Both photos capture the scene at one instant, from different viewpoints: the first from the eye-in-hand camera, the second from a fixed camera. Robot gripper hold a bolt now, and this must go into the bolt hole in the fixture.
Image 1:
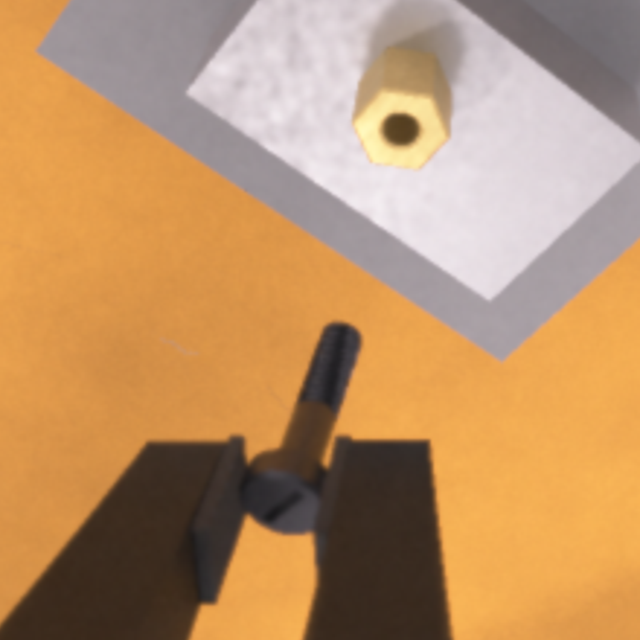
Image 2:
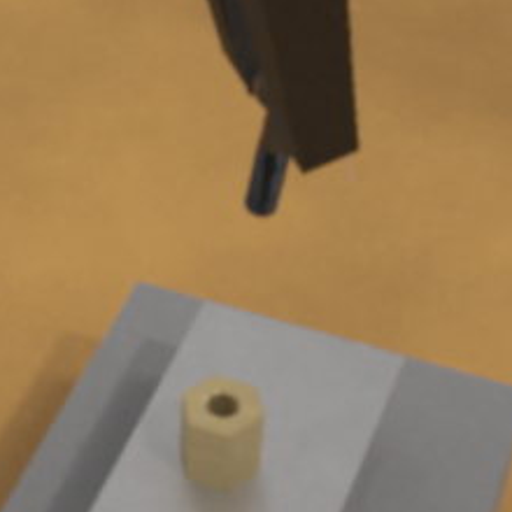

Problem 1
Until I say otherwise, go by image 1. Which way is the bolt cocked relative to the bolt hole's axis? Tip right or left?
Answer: Right
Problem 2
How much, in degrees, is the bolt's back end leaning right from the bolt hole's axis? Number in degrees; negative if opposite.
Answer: -7
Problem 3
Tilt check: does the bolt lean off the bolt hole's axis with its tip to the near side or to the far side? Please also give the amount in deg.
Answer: Near side, 5 deg
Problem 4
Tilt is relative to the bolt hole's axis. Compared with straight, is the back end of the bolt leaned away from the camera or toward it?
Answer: Away from the camera
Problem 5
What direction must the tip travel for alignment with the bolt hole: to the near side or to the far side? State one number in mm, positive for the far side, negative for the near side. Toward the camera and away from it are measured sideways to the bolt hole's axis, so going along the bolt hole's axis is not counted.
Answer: -2.1
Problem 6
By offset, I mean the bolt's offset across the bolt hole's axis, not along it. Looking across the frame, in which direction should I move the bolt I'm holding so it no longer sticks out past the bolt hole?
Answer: To the right.
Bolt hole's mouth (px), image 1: (400, 131)
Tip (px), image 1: (342, 336)
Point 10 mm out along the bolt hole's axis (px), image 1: (395, 175)
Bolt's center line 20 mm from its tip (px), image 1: (284, 503)
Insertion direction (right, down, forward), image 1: [0.05, -0.56, 0.83]
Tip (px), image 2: (260, 206)
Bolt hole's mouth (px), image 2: (222, 403)
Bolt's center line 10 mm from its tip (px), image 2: (275, 144)
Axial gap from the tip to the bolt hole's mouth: 36.0 mm
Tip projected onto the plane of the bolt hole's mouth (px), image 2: (243, 418)
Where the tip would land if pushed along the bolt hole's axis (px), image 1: (372, 143)
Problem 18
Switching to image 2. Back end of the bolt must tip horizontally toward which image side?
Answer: Left
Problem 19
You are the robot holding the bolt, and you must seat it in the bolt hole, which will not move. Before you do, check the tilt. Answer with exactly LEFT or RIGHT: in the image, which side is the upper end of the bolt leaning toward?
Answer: RIGHT
